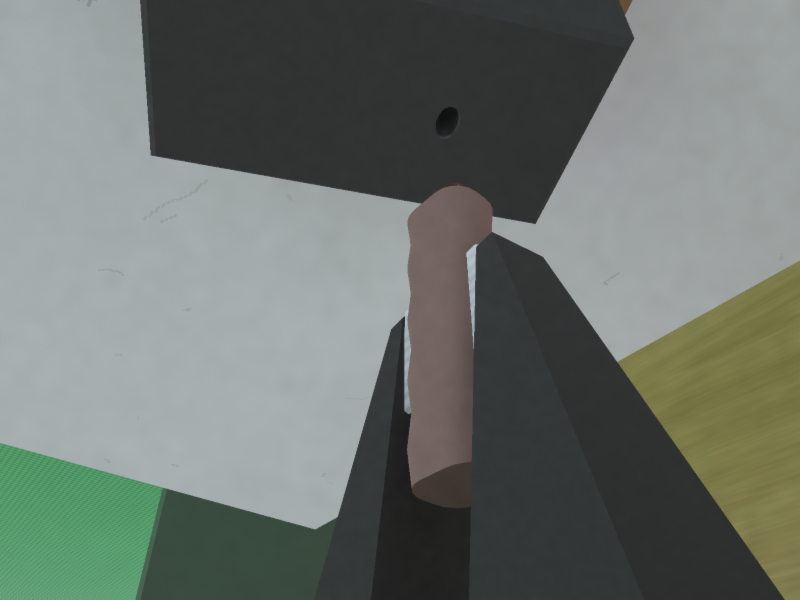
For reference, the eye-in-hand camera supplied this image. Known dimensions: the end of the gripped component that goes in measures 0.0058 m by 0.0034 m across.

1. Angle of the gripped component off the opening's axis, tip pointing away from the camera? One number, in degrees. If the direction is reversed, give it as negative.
0
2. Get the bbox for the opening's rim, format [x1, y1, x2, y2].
[435, 108, 458, 137]
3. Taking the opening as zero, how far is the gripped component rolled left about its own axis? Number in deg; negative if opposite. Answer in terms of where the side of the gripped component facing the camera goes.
-28
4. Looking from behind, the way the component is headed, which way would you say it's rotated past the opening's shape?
Clockwise.
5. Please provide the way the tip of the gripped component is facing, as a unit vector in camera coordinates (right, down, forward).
[0.01, -0.77, 0.64]
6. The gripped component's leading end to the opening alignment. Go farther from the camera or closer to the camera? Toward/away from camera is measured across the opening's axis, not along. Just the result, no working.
farther
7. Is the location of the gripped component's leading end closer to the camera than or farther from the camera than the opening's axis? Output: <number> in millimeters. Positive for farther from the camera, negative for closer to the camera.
-1.6
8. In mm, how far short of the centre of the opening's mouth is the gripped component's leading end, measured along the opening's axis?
19.8 mm
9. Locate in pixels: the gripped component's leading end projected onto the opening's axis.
(451, 202)
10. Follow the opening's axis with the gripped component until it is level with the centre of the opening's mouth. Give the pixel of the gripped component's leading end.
(443, 115)
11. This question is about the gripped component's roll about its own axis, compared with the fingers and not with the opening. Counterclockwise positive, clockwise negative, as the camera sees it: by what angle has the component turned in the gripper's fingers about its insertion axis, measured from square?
-9°
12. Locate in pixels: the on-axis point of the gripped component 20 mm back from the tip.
(454, 297)
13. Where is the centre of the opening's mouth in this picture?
(447, 123)
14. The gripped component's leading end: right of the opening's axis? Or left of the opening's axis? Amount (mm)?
0.5 mm left
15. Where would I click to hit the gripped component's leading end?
(448, 194)
